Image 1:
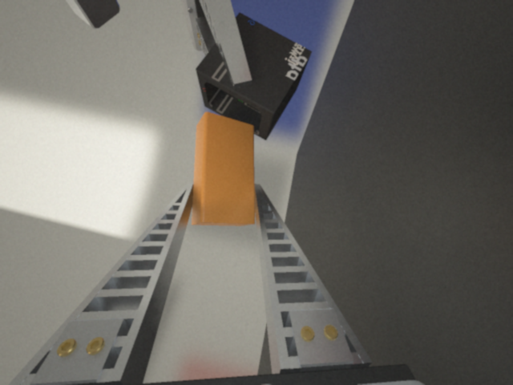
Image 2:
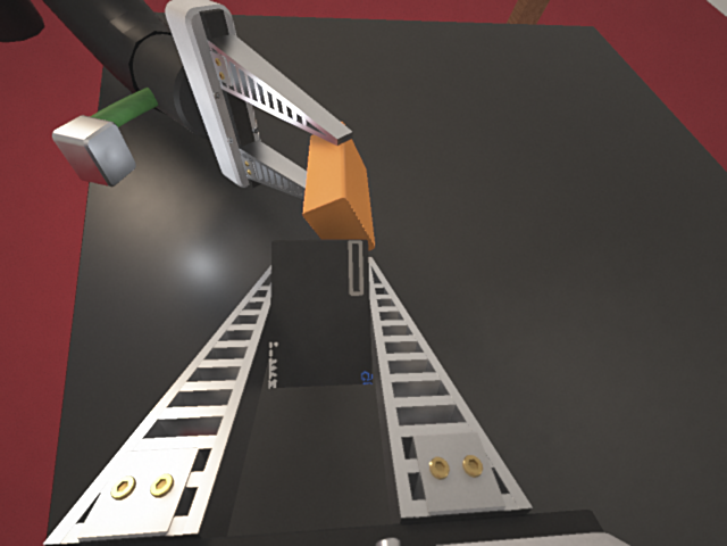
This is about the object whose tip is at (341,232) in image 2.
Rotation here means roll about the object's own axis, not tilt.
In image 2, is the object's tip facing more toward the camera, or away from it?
Toward
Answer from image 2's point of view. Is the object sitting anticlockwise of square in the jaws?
Yes
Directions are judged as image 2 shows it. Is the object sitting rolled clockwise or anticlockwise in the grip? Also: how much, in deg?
26 degrees anticlockwise
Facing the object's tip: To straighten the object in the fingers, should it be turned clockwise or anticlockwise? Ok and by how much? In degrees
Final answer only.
26 degrees clockwise
